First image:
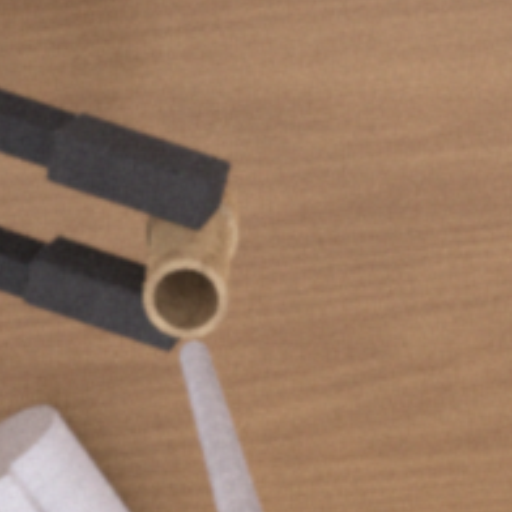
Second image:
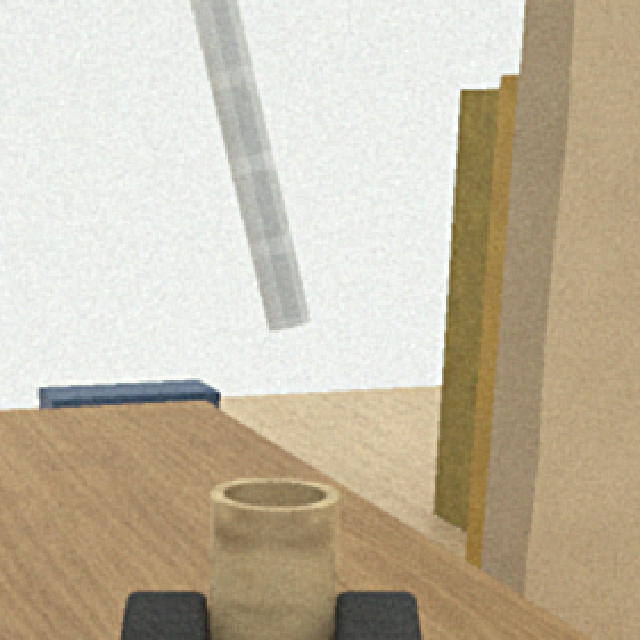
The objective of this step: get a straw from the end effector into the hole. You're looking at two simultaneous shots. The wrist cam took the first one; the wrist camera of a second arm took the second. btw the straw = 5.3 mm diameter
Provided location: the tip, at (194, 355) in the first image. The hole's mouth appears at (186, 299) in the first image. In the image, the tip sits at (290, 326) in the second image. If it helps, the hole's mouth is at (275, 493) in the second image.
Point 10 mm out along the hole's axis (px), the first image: (183, 322)
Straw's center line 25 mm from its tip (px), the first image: (203, 387)
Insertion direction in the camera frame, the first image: [-0.01, -0.58, 0.82]
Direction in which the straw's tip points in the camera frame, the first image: [-0.11, -0.36, 0.93]
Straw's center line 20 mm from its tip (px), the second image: (249, 154)
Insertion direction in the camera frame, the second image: [-0.02, 0.94, 0.34]
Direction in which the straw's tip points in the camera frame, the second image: [0.24, 0.93, 0.30]
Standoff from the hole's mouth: 20 mm
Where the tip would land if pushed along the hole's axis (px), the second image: (285, 488)
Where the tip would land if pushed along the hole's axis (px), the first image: (198, 309)

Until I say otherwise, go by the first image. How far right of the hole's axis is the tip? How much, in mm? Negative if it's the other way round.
2

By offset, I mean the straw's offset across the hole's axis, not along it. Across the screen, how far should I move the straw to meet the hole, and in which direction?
2 mm to the left

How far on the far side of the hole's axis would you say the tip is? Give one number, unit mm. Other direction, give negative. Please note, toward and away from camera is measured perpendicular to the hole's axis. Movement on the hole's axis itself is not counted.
2

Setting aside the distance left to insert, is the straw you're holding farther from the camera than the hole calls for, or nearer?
Farther

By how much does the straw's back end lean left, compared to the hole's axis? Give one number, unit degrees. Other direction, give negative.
-4

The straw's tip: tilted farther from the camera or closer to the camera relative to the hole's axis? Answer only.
Farther

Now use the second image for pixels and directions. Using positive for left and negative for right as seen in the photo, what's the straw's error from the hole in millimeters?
-1 mm

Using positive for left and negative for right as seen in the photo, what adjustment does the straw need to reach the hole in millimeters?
+1 mm

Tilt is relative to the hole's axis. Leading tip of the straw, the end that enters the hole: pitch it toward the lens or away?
Away

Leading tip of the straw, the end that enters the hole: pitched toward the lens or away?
Toward the lens
